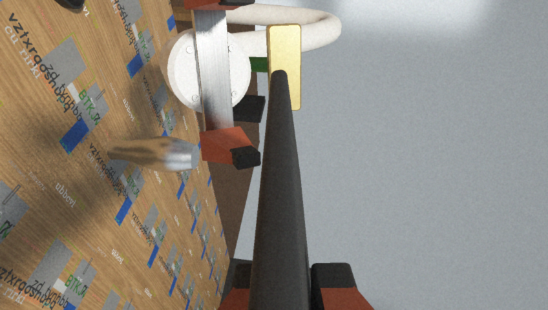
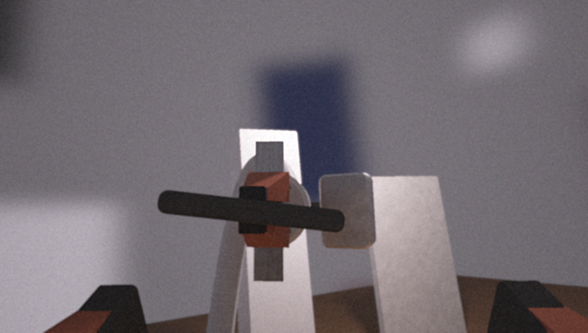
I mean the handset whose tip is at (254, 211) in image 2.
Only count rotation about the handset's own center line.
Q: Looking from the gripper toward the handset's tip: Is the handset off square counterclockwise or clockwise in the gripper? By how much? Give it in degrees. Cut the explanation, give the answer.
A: 7° counterclockwise
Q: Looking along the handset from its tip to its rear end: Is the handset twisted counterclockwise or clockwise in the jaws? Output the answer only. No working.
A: Clockwise
